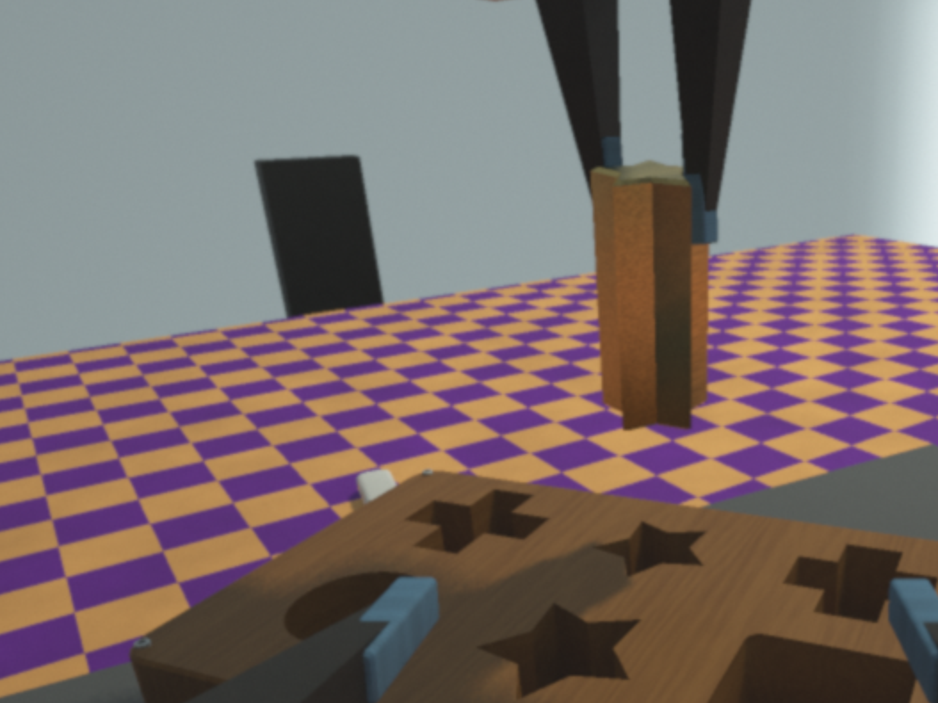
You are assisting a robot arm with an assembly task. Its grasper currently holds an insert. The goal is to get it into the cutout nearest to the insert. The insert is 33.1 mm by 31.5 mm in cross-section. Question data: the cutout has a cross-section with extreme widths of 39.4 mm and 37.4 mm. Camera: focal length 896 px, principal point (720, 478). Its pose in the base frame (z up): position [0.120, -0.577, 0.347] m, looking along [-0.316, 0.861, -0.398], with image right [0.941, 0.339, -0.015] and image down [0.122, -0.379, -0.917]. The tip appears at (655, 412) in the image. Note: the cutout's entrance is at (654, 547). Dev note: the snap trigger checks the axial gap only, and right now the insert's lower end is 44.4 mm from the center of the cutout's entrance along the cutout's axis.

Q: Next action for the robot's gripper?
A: Tilt the insert's top 7° farther from the camera, pivoting on its tip. Roll it 11° counterclockwise, as seen from its top. Move the insert 0.0024 m left and 0.0059 m closer to the camera. Then slide it straight in.
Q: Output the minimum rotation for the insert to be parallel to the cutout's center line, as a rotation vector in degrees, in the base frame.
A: [-6, -4, 0]
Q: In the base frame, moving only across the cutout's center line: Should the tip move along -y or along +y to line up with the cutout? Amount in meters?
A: 0.0064 m -y
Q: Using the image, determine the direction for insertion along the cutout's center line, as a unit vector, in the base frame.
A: [0.00, 0.00, -1.00]
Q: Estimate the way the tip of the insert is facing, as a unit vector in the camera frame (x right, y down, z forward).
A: [-0.02, 0.86, 0.50]
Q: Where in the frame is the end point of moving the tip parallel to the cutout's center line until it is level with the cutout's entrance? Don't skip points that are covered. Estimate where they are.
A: (661, 538)
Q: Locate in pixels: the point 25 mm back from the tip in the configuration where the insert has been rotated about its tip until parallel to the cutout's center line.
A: (652, 334)
